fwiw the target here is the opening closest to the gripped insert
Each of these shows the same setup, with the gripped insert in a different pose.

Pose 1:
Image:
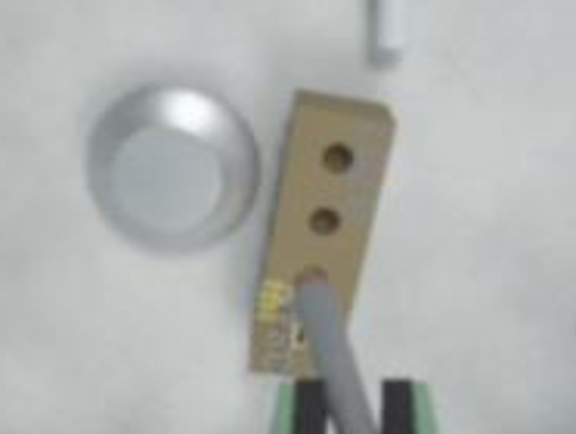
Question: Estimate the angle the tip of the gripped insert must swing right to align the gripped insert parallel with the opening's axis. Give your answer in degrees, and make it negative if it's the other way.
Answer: 7
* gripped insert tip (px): [308, 282]
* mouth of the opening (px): [324, 221]

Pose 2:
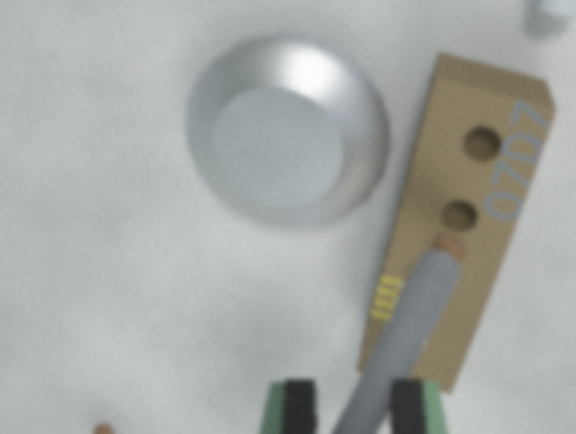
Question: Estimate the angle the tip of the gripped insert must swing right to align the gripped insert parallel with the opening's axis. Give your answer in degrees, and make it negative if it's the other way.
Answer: -17
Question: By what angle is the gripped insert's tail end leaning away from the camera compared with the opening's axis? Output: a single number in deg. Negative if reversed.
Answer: 11
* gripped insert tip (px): [451, 244]
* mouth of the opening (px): [459, 216]

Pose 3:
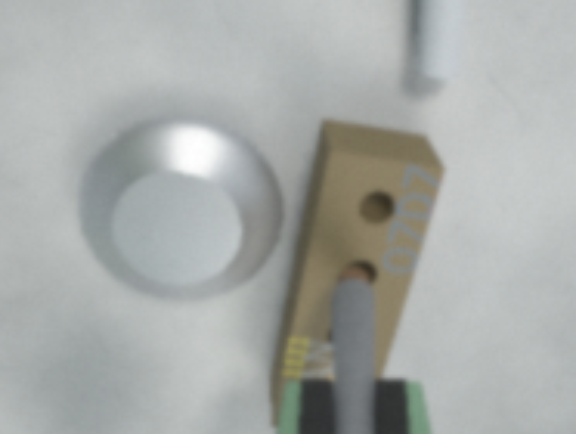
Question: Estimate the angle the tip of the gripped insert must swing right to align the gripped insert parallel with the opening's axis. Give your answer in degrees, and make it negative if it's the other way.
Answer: -6
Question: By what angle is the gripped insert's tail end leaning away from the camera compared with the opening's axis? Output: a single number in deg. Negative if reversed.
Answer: -6
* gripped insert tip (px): [353, 281]
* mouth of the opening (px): [359, 275]

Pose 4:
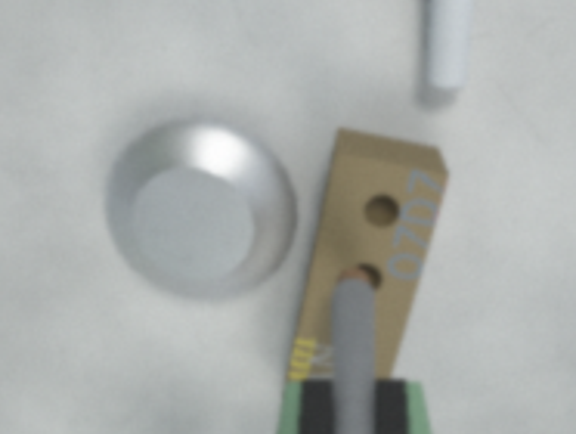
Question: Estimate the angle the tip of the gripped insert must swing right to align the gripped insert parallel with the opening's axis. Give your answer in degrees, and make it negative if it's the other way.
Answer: 0
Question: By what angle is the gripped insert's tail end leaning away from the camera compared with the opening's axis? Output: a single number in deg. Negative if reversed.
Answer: 0
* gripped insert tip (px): [353, 281]
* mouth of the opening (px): [365, 279]

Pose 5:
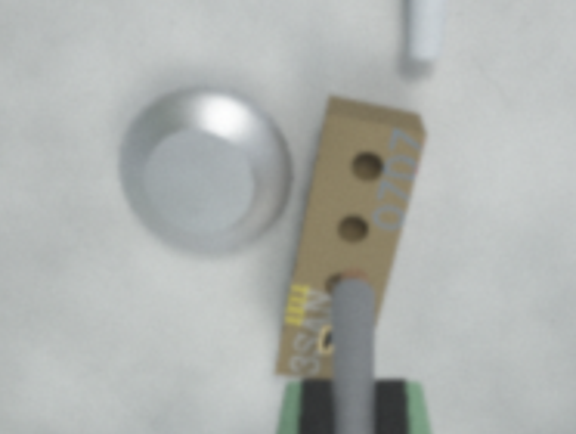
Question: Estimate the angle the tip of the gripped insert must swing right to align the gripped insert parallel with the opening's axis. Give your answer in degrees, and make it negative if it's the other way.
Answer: 0
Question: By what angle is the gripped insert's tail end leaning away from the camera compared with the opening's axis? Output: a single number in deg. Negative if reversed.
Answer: 0
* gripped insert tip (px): [353, 281]
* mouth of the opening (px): [353, 229]

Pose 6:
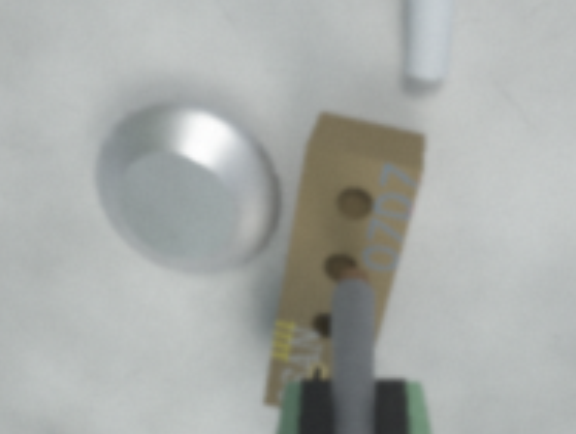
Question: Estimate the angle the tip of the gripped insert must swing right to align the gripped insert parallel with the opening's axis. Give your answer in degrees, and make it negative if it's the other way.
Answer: 6
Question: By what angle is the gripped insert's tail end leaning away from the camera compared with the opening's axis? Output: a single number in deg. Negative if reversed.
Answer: -8
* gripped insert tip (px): [353, 281]
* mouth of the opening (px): [340, 268]

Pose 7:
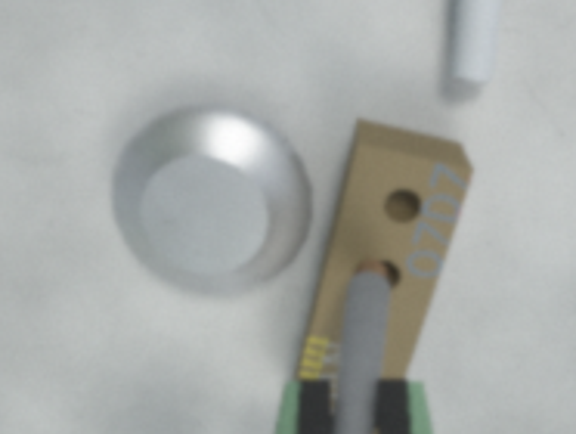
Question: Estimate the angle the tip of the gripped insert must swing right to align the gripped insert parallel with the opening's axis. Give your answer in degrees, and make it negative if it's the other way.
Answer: -5
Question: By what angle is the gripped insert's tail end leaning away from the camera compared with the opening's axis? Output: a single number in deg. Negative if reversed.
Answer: 3
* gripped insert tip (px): [371, 272]
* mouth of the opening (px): [382, 276]

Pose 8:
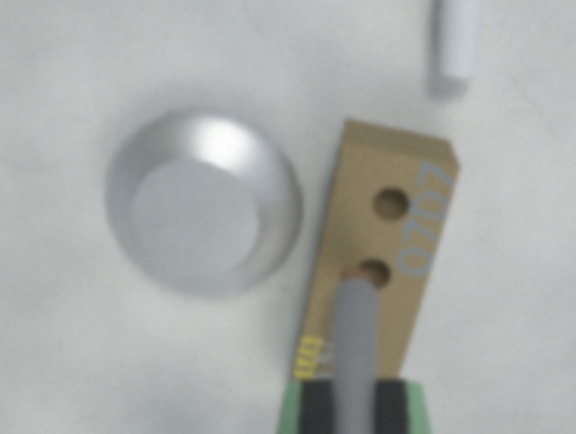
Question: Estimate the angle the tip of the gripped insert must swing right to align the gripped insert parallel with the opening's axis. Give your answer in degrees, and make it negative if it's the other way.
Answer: 0
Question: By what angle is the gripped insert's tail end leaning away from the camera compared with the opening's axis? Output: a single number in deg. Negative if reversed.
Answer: 0
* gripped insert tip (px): [355, 280]
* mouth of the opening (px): [373, 274]
